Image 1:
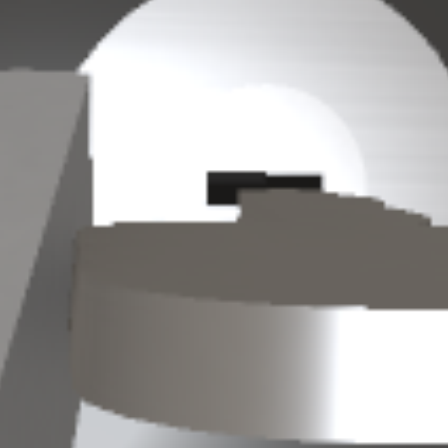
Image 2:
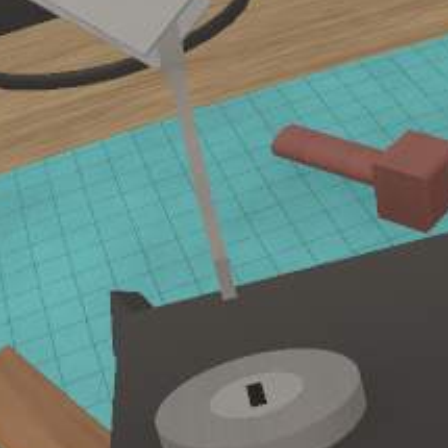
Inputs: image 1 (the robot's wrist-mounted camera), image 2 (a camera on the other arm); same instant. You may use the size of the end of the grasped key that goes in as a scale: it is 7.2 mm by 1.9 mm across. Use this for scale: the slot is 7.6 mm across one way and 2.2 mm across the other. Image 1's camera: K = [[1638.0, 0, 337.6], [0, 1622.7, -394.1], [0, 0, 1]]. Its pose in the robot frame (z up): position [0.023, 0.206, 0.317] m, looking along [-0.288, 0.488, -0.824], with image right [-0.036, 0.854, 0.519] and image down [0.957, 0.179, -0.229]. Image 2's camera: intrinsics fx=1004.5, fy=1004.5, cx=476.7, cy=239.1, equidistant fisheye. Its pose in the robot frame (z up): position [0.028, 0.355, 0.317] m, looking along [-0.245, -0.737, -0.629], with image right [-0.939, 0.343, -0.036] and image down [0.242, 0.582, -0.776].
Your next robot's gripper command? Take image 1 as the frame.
It's lined up and straight, so slide it straight in.
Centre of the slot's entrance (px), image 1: [265, 190]
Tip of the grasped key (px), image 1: [296, 206]
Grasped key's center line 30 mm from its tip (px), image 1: [404, 263]
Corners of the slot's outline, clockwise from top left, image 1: [207, 170], [323, 174], [322, 210], [205, 206]
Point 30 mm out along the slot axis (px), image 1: [343, 229]
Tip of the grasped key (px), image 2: [229, 296]
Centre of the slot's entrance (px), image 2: [256, 394]
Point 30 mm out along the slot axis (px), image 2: [201, 181]
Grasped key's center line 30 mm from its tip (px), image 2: [175, 69]
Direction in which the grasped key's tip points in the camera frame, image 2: [0.16, 0.94, 0.31]
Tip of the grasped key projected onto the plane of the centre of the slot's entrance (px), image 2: [256, 394]
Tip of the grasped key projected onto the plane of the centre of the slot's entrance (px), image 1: [264, 190]
